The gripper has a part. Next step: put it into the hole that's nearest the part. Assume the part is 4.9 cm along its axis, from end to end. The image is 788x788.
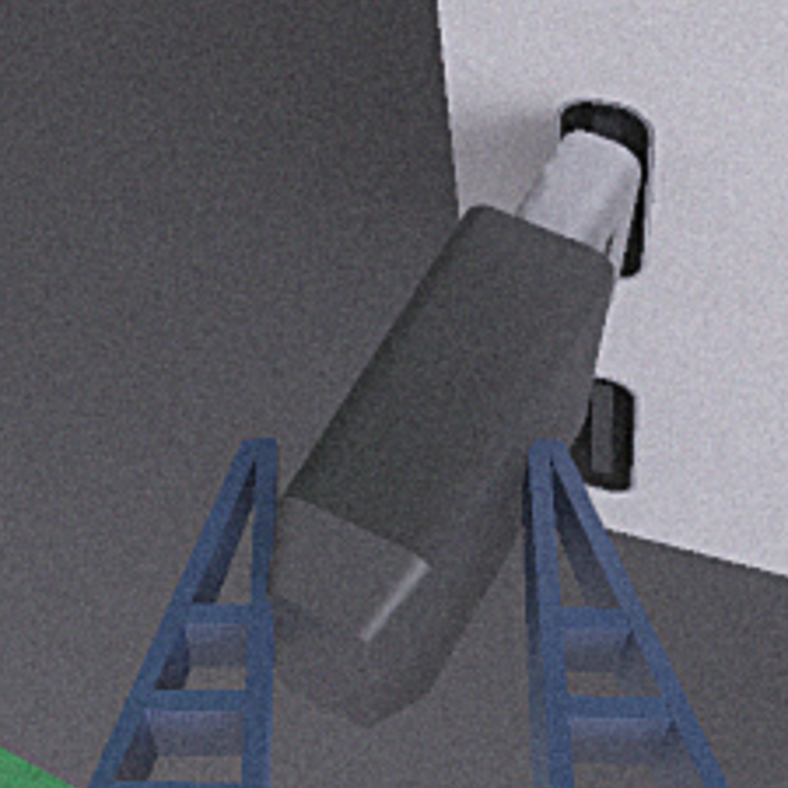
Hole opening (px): (603, 195)
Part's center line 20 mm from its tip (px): (487, 390)
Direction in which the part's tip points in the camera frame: [0.51, -0.78, 0.35]
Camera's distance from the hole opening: 15.7 cm
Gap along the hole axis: 4.5 mm
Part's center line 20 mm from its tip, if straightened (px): (517, 404)
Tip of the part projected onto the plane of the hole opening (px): (604, 186)
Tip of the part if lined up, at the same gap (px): (588, 233)
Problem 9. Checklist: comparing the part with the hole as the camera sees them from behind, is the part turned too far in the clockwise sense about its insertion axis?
Yes
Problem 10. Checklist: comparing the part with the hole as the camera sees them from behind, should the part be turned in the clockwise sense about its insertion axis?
No
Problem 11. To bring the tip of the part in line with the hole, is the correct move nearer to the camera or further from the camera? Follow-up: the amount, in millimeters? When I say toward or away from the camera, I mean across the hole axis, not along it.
1.2 mm further
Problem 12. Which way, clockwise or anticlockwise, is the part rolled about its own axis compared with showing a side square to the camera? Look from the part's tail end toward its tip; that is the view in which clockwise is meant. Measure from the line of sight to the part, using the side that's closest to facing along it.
Anticlockwise
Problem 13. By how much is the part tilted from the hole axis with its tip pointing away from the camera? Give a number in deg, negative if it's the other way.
0
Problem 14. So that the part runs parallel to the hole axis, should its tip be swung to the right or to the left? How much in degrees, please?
8° left
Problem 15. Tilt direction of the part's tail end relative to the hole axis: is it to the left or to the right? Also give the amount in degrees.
8° left
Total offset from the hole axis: 1.3 mm
